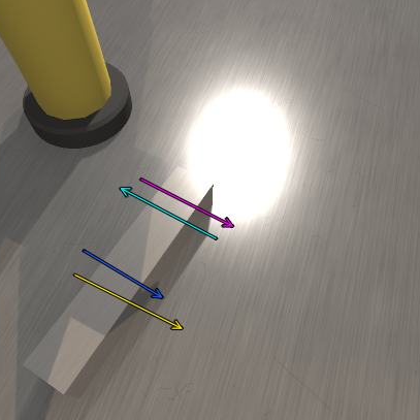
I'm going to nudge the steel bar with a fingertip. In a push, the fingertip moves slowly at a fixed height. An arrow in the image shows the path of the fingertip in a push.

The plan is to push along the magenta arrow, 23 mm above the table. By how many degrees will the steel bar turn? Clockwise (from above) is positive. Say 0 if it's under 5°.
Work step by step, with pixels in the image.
The push goes from (141, 179) to (232, 225).
In the image, it goes mostly right.
The center of mass is at (133, 271). Projected to the push's height, it's at (130, 266).
The push's line passes above the center of mass.
Pushing right, above the center of mass, turns it clockwise.
Answer: 35
